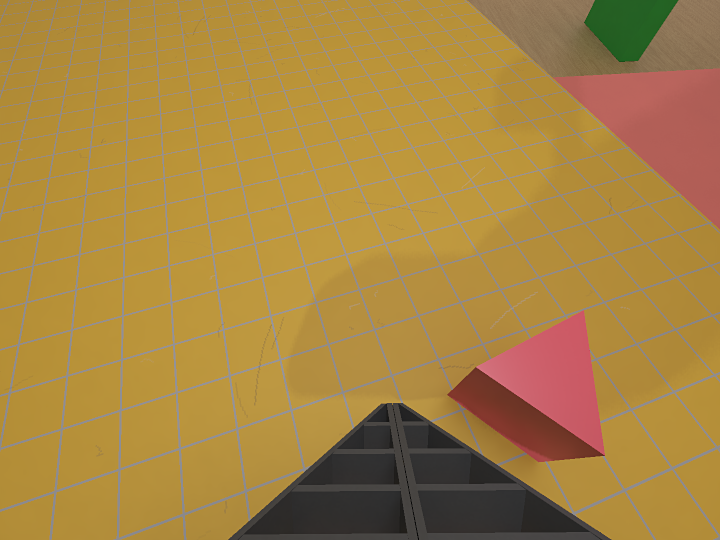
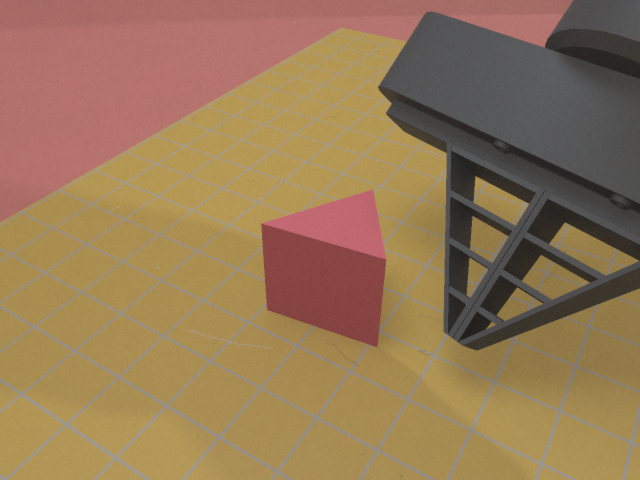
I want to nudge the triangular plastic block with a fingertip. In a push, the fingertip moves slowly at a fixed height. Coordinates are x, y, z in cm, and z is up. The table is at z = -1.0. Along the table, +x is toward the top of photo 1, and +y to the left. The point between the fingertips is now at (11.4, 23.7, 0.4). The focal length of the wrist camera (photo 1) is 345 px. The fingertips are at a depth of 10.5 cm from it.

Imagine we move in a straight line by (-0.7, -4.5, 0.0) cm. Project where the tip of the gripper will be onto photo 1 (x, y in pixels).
(548, 447)

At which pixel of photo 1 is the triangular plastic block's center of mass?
(526, 387)

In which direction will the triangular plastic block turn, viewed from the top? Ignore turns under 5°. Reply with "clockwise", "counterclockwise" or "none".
counterclockwise

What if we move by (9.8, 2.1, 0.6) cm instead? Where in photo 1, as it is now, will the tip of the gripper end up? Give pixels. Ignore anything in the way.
(333, 175)
